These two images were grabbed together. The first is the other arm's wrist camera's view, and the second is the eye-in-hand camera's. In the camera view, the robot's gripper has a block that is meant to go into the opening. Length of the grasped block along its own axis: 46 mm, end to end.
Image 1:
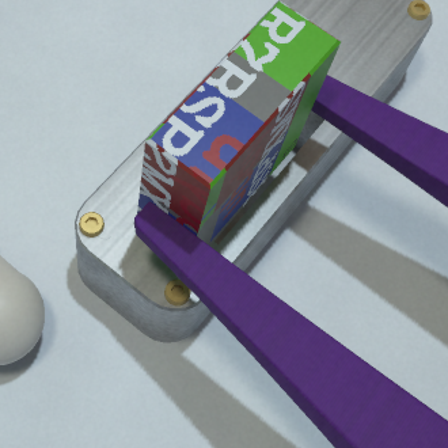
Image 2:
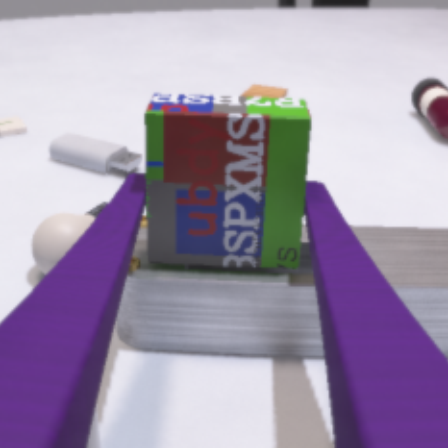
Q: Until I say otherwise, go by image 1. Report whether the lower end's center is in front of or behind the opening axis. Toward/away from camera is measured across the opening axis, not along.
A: In front
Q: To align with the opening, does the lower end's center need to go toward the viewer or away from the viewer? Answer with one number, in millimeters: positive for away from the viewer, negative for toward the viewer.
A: 11.4
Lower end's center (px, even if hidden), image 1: (216, 189)
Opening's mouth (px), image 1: (245, 155)
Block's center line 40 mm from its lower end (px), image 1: (242, 103)
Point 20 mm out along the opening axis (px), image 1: (258, 112)
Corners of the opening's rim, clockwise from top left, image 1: (269, 75), (328, 115), (218, 244), (156, 197)
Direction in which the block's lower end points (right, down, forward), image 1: [-0.05, 0.44, 0.89]
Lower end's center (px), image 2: (223, 253)
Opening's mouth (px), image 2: (265, 255)
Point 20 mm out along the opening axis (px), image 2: (269, 194)
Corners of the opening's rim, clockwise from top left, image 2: (189, 236), (338, 243), (346, 275), (184, 268)
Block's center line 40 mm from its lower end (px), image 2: (228, 124)
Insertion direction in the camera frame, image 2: [-0.03, 0.92, 0.38]
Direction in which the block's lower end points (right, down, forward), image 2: [-0.03, 0.92, 0.39]
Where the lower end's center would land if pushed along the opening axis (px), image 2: (223, 254)
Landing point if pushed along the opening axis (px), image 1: (216, 190)
